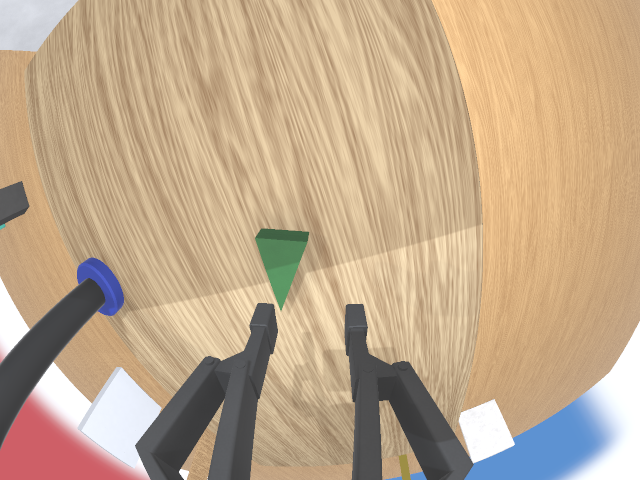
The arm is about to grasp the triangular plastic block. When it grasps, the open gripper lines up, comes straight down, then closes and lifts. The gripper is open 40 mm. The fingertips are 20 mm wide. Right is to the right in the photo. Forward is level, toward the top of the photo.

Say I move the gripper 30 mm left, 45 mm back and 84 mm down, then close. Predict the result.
It's held firmly, and lifts cleanly.

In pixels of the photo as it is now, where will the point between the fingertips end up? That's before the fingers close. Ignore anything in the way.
[284, 296]

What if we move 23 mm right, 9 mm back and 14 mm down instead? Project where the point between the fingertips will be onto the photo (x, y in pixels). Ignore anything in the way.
[347, 316]

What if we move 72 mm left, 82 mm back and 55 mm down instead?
[241, 341]

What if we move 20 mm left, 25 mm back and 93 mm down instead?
[294, 273]

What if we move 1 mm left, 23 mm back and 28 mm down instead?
[311, 317]
